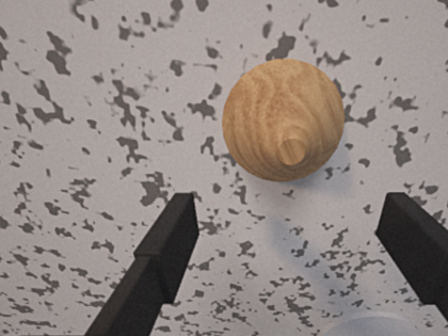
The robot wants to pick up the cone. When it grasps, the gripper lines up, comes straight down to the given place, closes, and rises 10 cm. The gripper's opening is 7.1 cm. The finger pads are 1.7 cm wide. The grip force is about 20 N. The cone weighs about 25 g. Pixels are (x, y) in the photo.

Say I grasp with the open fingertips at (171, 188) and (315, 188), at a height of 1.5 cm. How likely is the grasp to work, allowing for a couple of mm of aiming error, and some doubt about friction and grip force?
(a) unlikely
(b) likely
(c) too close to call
a
